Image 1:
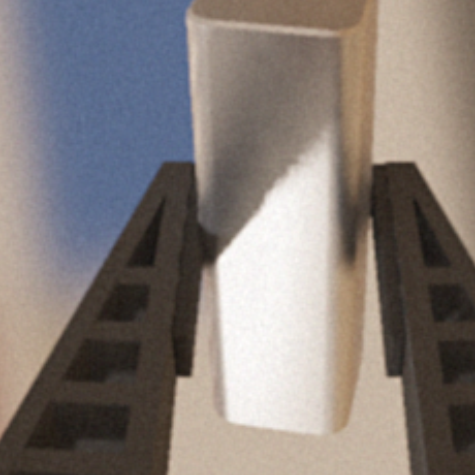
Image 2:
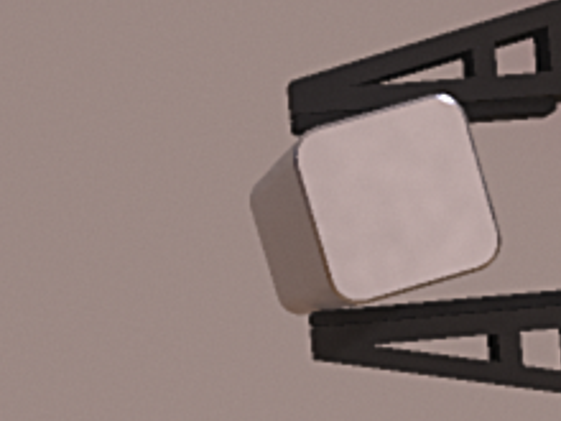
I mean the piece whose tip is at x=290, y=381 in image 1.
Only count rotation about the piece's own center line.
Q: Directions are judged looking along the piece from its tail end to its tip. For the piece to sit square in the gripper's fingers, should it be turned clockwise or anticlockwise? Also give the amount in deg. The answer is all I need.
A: anticlockwise, 11°

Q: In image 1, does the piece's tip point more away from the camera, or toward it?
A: away

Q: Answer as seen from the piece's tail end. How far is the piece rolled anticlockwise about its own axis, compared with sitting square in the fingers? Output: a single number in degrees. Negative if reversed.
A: -11
